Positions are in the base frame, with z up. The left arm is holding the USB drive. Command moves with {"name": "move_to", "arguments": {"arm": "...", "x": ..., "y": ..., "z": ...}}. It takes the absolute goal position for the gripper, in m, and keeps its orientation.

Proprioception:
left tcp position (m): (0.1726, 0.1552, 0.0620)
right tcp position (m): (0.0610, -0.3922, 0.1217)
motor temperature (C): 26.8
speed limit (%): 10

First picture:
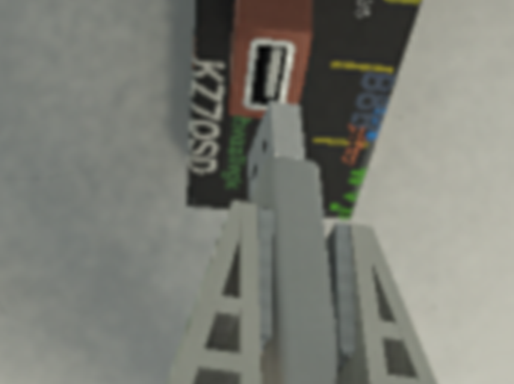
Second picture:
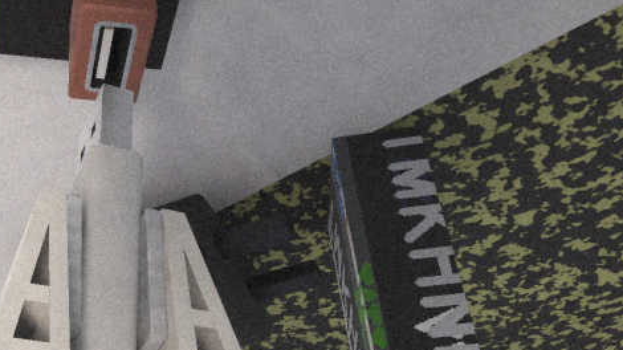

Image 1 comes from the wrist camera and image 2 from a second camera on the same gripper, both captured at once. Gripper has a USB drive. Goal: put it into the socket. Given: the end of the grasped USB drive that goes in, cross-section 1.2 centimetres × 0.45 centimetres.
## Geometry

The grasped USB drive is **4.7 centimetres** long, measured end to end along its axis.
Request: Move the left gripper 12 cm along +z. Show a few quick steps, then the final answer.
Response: Now at (0.1726, 0.1552, 0.0620)
Move by (0.0000, 0.0000, 0.1200)
x: 0.1726 + 0.0000 = 0.1726
y: 0.1552 + 0.0000 = 0.1552
z: 0.0620 + 0.1200 = 0.1820
So: {"name": "move_to", "arguments": {"arm": "left", "x": 0.1726, "y": 0.1552, "z": 0.1820}}

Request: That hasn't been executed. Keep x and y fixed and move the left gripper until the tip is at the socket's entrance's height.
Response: {"name": "move_to", "arguments": {"arm": "left", "x": 0.1726, "y": 0.1552, "z": 0.0507}}
